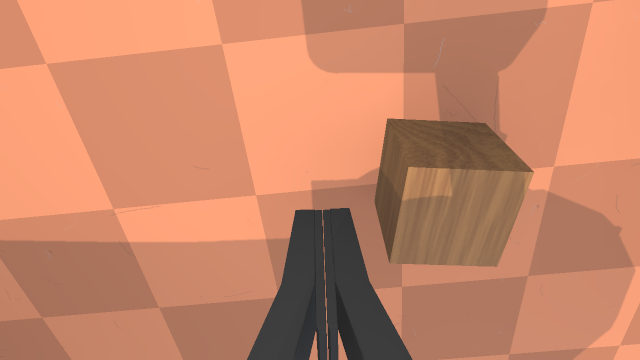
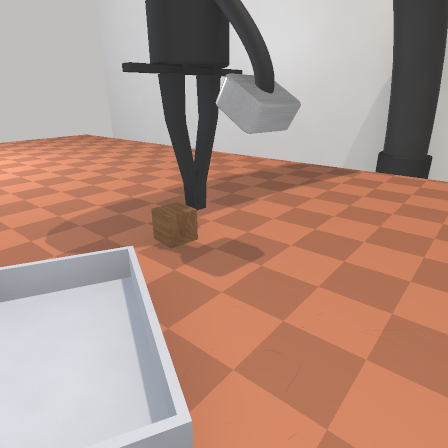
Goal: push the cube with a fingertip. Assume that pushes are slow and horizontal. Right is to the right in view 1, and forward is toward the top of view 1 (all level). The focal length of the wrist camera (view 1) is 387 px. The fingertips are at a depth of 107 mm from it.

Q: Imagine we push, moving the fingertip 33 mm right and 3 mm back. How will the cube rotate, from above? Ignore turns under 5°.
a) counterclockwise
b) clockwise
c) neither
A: a

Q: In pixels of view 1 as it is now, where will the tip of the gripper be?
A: (438, 235)

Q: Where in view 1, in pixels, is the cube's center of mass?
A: (439, 189)

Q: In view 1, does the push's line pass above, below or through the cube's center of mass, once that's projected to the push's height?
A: Below it
